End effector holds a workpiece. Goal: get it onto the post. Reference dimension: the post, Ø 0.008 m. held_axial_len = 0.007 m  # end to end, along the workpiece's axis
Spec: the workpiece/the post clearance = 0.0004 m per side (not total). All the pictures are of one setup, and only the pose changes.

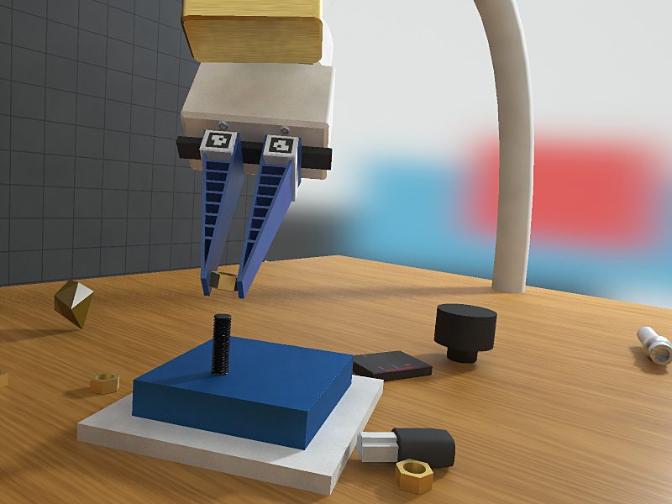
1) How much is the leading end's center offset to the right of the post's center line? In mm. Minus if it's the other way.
0.0
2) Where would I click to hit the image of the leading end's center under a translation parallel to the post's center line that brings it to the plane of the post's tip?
[223, 309]
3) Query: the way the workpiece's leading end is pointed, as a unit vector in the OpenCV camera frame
[-0.20, 0.98, 0.05]

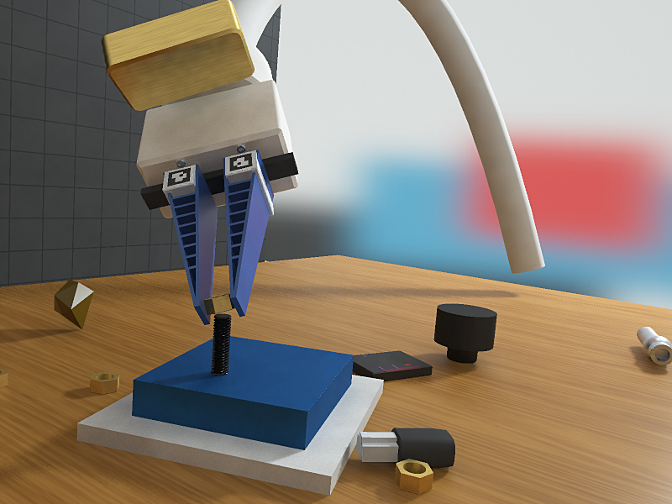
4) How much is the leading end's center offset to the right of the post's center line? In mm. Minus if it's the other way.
0.0
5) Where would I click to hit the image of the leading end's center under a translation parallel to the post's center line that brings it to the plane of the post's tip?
[222, 315]
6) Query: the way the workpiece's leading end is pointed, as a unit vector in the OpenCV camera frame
[0.23, 0.97, 0.02]
